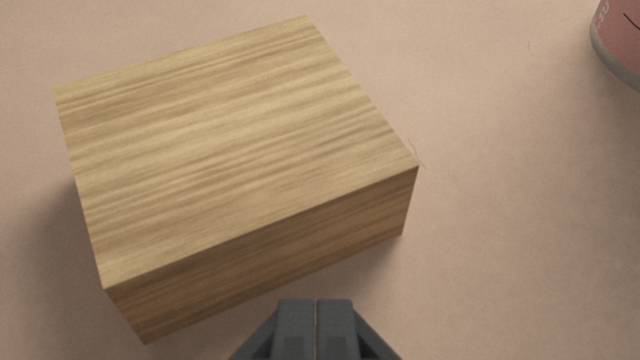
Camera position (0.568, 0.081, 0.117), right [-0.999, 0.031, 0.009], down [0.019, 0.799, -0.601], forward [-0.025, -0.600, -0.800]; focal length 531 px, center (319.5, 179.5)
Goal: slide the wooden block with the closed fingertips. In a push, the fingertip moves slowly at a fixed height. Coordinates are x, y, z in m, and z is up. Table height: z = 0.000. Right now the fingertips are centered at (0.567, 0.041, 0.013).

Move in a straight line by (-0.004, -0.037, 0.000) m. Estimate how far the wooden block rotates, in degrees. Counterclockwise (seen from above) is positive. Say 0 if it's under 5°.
23

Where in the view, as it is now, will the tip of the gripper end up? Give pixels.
(327, 178)

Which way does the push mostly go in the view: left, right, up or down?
up

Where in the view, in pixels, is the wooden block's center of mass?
(233, 164)

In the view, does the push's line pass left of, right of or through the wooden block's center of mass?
Right of it
